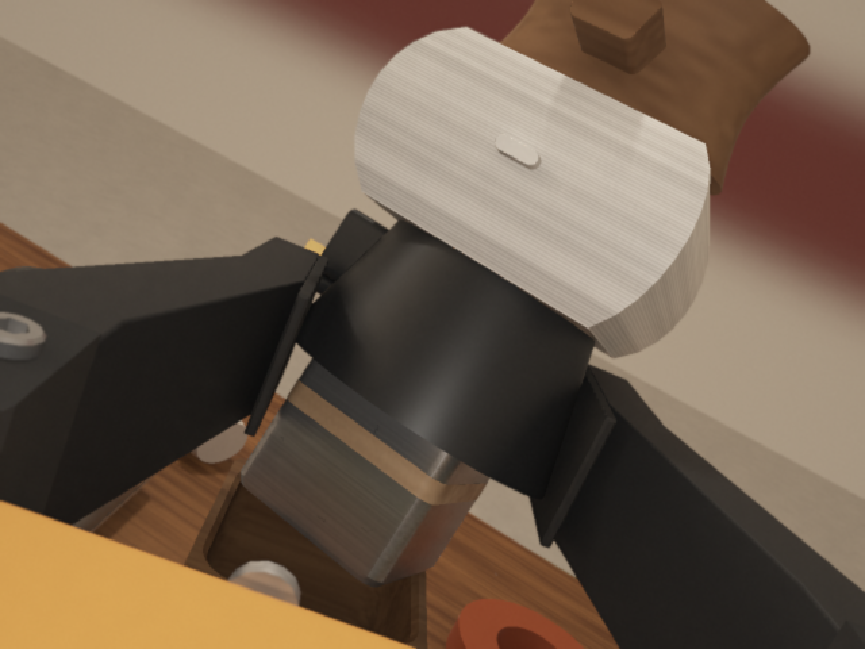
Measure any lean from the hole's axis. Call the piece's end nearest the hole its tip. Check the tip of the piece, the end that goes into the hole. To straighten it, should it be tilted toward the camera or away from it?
Away from it
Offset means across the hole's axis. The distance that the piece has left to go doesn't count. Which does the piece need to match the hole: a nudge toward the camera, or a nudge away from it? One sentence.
It needs a nudge toward the camera.
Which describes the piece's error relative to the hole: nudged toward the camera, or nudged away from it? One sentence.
It's nudged away from the camera.
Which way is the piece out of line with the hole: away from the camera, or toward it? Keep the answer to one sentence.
It is out of line away from the camera.
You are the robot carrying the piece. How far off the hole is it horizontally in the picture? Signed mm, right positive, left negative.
+0.9 mm
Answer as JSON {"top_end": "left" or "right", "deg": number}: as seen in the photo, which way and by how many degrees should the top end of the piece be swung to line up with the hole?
{"top_end": "left", "deg": 6}
